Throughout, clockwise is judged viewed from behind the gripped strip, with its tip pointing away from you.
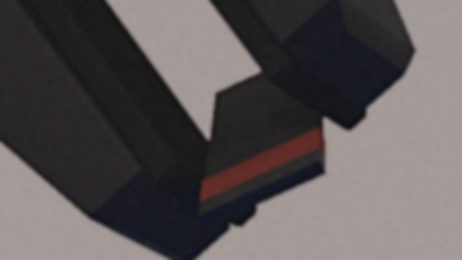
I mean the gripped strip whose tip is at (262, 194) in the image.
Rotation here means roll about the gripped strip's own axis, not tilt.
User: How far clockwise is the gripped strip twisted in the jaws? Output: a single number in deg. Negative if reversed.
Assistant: -17
